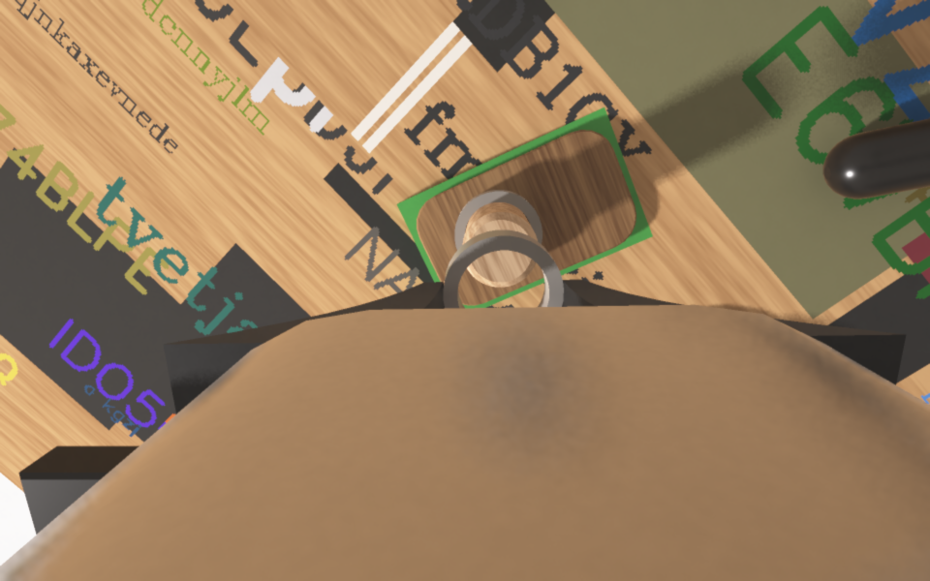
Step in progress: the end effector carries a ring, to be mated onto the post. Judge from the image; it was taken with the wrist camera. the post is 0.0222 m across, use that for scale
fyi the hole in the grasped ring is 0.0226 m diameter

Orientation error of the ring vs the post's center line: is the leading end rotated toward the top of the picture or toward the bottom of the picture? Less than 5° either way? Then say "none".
none
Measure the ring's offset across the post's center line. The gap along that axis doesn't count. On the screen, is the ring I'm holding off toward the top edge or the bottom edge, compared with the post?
bottom
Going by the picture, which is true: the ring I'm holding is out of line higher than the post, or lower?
lower
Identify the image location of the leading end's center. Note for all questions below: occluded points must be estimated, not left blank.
(501, 285)
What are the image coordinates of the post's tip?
(500, 251)
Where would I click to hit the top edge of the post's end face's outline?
(500, 219)
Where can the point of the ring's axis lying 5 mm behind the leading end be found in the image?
(502, 291)
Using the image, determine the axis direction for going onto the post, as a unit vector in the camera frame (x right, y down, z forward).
[0.04, -0.26, 0.96]
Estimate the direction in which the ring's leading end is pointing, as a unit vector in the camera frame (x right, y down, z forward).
[0.00, -0.30, 0.96]
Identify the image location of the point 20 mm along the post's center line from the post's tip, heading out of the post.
(502, 266)
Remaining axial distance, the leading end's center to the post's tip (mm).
Unclear from nearly end-on: roughly 7 to 23 mm. A look from the side would settle it.
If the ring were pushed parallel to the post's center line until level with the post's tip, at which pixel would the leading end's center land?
(499, 272)
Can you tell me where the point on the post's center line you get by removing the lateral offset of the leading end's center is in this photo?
(501, 263)
